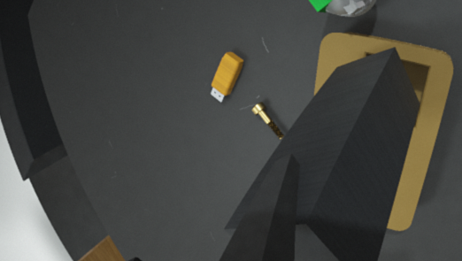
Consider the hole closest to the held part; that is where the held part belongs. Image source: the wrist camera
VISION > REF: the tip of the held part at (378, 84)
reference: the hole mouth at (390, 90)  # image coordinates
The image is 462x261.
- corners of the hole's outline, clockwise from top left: (365, 53), (429, 67), (415, 127), (355, 113)
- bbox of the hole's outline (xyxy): [355, 53, 429, 127]
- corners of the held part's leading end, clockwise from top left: (336, 67), (395, 46), (420, 103), (364, 117)
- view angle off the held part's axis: 32°
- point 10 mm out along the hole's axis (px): (388, 93)
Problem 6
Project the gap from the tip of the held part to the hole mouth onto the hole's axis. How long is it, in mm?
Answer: Can't tell exactly from nearly end-on: about 2 to 23 mm. A look from the side would settle it.
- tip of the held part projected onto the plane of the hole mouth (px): (383, 81)
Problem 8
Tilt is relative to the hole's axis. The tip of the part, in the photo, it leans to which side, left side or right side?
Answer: right
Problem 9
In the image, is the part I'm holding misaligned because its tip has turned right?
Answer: Yes
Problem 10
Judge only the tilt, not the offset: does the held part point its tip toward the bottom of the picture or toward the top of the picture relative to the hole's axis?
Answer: up
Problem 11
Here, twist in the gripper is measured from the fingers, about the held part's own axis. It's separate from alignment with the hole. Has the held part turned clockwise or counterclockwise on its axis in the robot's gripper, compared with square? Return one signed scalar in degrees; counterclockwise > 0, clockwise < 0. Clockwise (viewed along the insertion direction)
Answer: 0
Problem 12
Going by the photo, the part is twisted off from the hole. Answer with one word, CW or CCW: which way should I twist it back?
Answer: CW
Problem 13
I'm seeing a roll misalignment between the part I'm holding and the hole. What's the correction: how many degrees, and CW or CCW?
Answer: 31° CW
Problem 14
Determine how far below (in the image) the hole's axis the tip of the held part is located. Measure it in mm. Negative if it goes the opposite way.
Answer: -6.0
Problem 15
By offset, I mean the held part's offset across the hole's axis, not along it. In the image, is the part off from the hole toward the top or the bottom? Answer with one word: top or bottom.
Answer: top
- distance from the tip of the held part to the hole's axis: 7.7 mm
